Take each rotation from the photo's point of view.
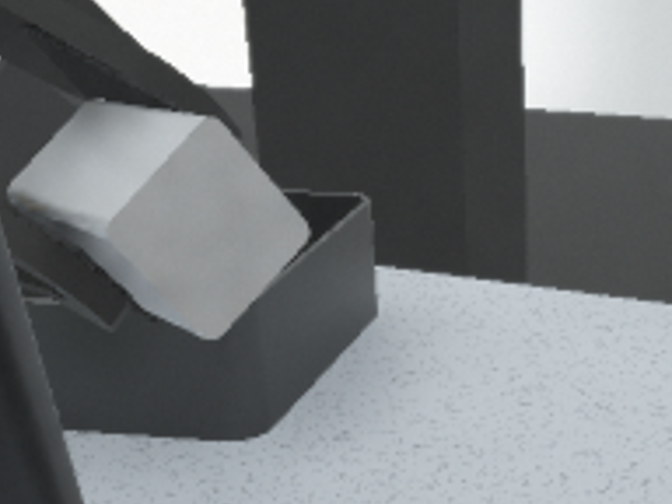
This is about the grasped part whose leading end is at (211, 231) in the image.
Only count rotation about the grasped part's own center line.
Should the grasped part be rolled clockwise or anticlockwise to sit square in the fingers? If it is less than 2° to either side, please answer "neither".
Anticlockwise
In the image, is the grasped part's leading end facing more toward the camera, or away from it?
Toward
